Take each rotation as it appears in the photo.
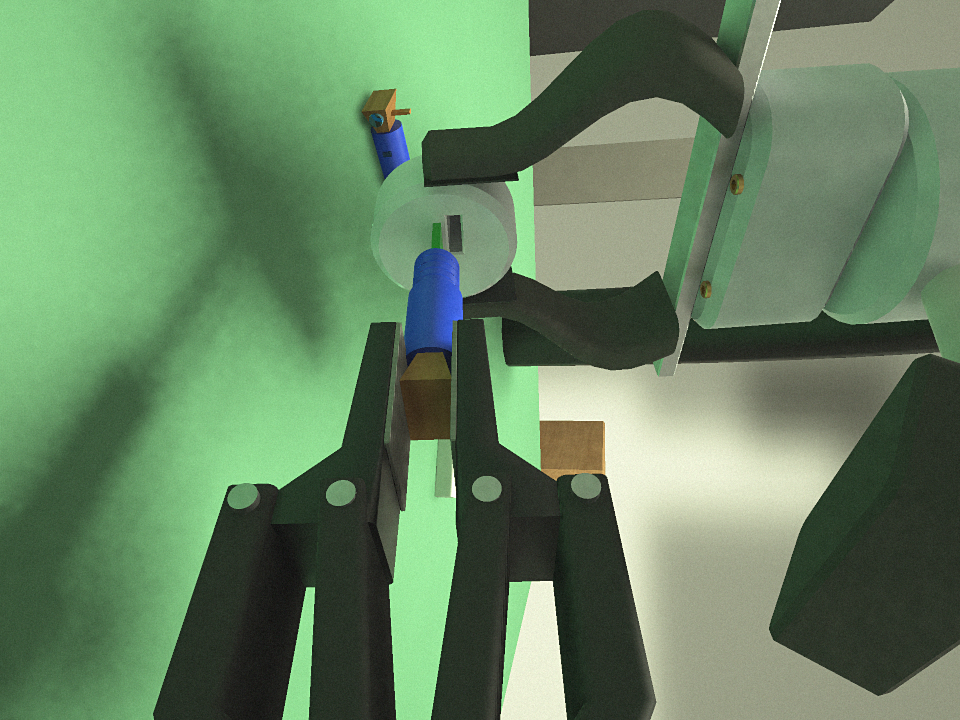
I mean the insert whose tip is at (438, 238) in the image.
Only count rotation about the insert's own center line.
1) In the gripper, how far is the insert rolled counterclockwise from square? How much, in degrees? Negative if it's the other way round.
0
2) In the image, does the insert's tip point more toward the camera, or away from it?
Away
